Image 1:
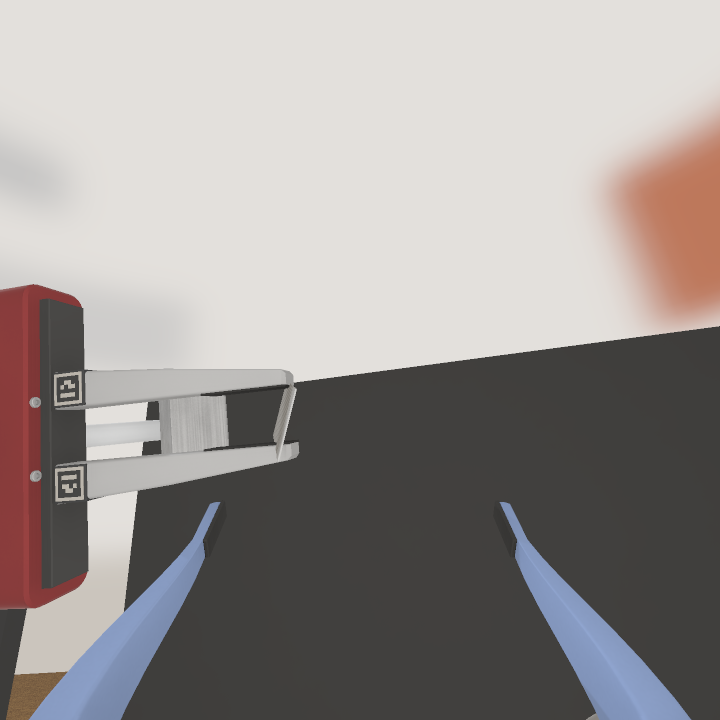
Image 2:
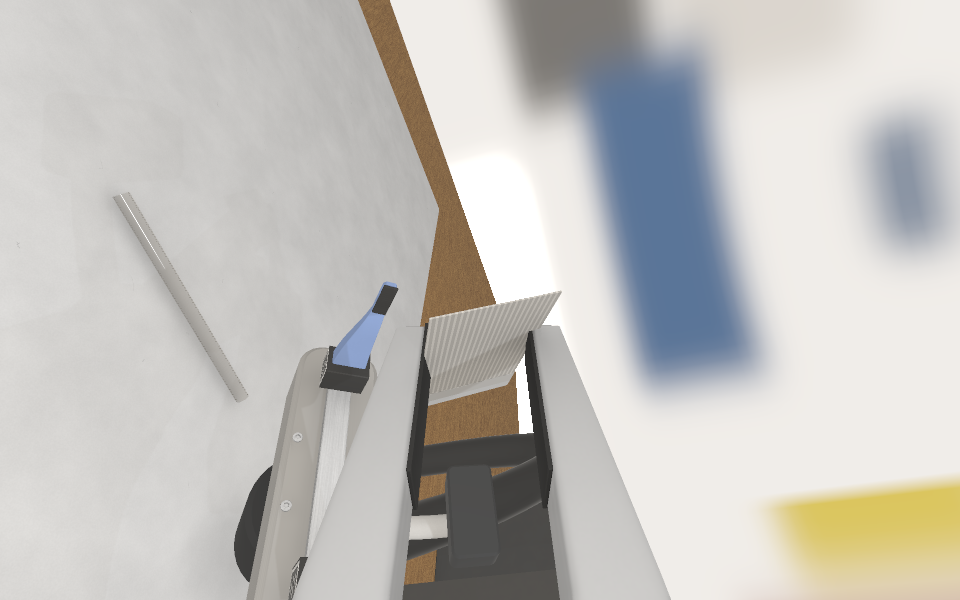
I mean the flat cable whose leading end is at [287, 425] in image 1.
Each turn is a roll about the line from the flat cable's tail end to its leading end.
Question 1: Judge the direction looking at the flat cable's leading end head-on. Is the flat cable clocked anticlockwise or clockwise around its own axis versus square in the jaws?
clockwise

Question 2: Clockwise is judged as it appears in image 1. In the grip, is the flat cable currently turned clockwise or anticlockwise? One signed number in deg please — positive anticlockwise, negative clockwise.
-18

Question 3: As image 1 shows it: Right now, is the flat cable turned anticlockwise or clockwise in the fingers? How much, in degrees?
clockwise, 18°

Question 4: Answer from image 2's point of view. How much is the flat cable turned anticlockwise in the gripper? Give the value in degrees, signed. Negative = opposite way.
18
